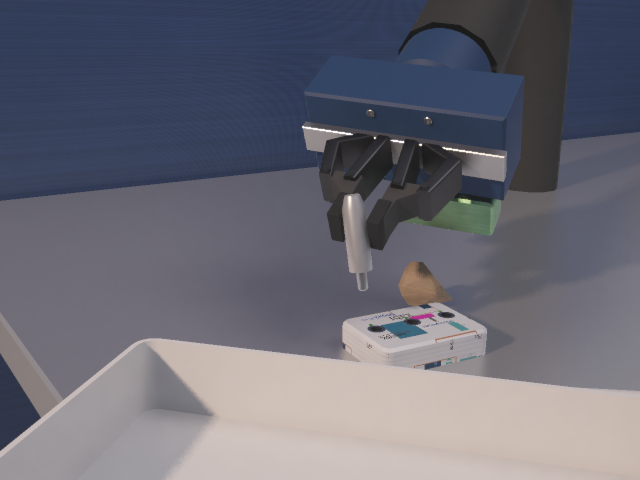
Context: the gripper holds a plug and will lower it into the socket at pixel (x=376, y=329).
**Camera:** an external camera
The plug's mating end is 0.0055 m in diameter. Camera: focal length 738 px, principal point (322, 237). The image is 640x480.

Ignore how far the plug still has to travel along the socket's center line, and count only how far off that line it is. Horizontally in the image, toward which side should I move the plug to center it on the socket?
The right.

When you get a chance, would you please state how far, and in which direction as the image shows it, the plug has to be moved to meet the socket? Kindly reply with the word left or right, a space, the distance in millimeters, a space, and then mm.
right 8 mm

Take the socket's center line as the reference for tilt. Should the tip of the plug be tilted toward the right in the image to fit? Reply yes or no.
no

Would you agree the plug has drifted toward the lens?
No

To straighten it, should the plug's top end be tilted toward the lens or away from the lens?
Toward the lens, 3 degrees.

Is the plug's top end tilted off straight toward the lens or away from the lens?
Away from the lens, 3 degrees.

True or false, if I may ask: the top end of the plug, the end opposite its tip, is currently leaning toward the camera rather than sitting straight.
False
